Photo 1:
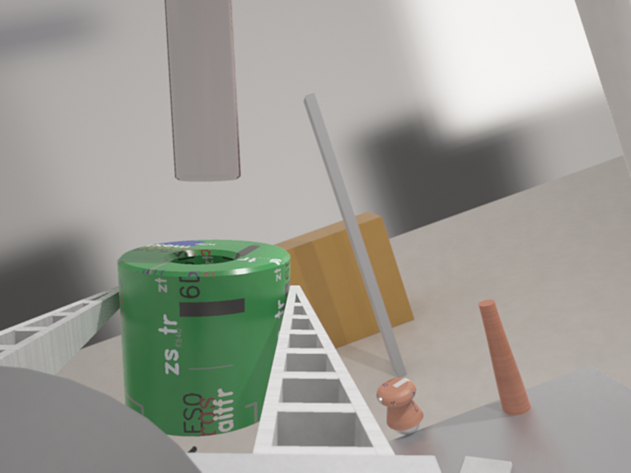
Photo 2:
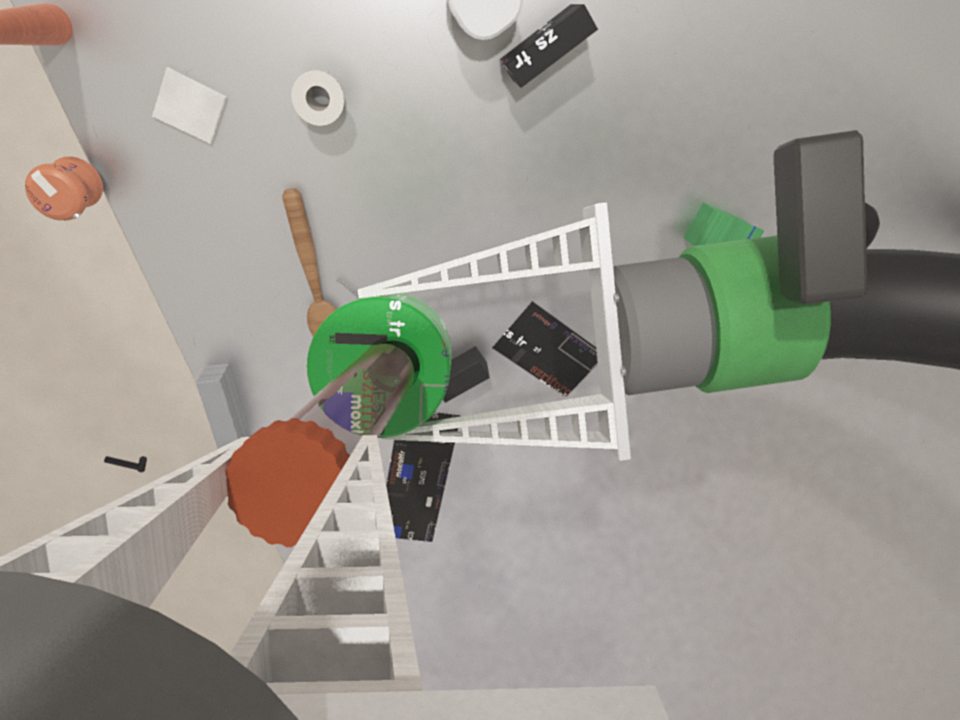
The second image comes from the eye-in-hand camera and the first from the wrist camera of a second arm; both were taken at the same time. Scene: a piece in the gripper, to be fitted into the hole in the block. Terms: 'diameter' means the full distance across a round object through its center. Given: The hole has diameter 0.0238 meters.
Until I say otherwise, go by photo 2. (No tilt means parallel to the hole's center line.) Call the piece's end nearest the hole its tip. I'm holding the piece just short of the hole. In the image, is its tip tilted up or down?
Up
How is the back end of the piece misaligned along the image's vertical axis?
Tilted down
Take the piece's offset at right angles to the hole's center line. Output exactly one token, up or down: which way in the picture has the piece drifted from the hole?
up
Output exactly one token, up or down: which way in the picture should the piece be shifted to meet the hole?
down
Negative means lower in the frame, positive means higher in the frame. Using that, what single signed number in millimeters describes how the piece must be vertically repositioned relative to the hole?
-2.7 mm
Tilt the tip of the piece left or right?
Left
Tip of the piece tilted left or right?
Right
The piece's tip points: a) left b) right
b
